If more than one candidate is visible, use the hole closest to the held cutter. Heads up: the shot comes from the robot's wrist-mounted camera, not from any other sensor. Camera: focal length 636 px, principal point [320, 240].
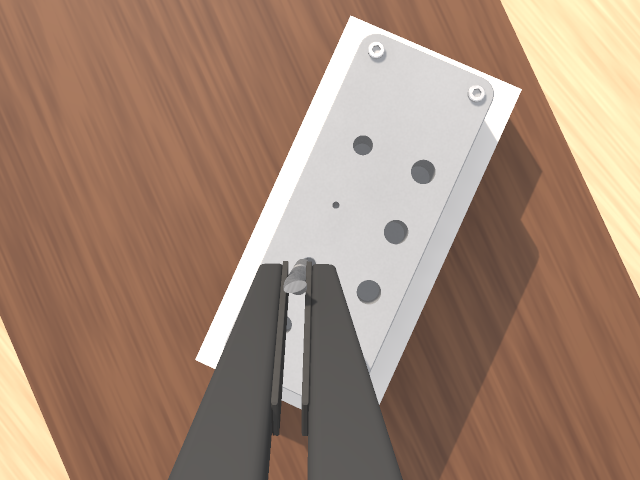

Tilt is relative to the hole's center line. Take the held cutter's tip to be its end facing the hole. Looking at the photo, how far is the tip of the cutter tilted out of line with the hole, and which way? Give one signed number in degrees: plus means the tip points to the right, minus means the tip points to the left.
-2.9°
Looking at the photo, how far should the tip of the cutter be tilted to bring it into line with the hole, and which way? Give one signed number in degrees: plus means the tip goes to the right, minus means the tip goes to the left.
2.9°
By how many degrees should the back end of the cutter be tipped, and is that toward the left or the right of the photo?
2.9°, toward the left.
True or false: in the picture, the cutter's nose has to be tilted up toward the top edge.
False
